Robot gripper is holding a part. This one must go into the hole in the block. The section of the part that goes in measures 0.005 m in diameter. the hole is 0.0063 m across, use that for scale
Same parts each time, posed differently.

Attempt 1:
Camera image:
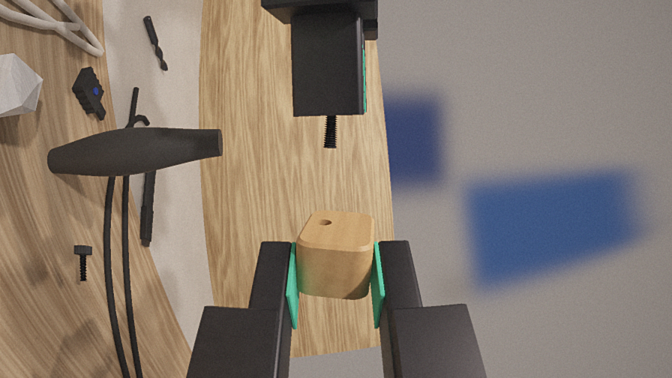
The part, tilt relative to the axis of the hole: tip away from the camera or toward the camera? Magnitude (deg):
2° toward

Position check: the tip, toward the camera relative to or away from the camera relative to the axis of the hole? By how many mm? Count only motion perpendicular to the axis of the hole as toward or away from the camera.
0.3 mm toward

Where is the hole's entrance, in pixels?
[323, 222]

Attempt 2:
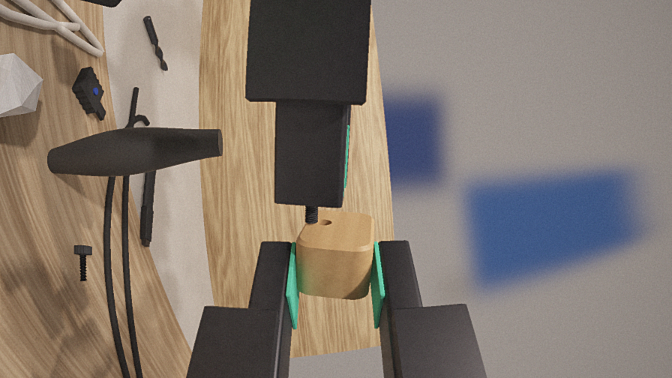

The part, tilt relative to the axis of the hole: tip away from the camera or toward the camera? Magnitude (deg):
0°

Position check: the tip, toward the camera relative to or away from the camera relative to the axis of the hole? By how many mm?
1.8 mm toward

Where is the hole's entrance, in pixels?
[323, 222]
